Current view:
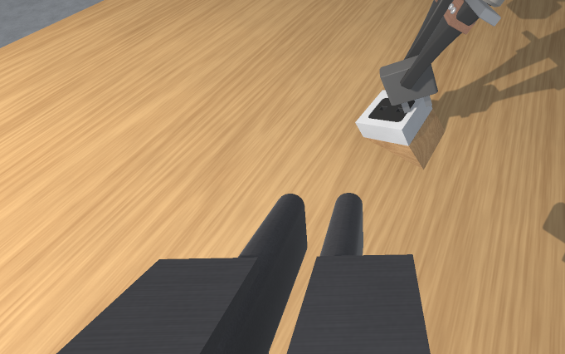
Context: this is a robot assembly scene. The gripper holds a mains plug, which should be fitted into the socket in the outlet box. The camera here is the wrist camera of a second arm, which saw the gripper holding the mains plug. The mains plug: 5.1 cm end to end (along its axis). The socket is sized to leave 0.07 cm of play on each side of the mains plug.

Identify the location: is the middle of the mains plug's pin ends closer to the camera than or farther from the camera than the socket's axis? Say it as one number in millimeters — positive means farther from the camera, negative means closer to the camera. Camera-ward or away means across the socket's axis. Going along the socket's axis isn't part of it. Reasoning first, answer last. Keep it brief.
Tip at (418, 108), socket at (391, 109)
Gap along the axis ≈ 0.5 mm
Pushed straight in, it lands at (418, 108)
Its miss has a component of 10.0 px closer to the camera
Scale that way ≈ 0.57 px/mm
Offset = 10.0 / 0.57 = 17.5 mm
Answer: -17.5
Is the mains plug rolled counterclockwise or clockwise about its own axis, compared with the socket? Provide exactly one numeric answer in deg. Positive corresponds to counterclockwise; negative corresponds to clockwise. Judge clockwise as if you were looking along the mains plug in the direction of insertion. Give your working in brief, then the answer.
Across its tip, its midline runs from (404, 112) to (432, 104)
Matched to the socket, that would run from (406, 107) to (431, 110)
So it's rolled about 35° counterclockwise
Answer: 35
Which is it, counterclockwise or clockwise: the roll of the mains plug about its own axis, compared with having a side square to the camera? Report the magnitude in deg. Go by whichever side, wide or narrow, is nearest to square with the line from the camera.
Clockwise, 3 degrees
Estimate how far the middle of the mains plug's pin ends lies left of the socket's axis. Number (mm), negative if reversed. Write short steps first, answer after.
Tip at (418, 108), socket at (391, 109)
Gap along the axis ≈ 0.5 mm
Pushed straight in, it lands at (418, 108)
Its miss has a component of 25.1 px right
Scale that way ≈ 0.98 px/mm
Offset = 25.1 / 0.98 = 25.6 mm
Answer: -25.6
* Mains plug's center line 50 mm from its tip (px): (404, 65)
